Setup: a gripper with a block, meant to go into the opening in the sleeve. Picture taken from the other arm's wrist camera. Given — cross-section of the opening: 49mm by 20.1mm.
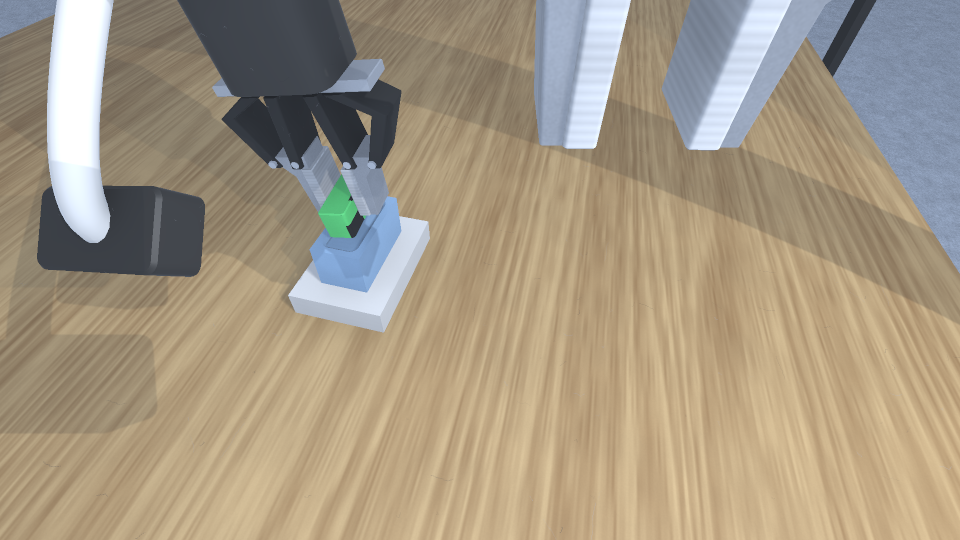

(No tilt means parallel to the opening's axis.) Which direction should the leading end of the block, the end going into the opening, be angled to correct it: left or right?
left
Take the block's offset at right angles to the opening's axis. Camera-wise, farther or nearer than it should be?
Farther
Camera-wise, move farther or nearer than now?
Nearer
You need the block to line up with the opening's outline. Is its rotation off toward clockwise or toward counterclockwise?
It's off toward counterclockwise.
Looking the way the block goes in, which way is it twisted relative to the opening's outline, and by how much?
Counterclockwise, 3°
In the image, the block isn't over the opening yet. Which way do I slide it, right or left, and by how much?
Left, 1.6 mm
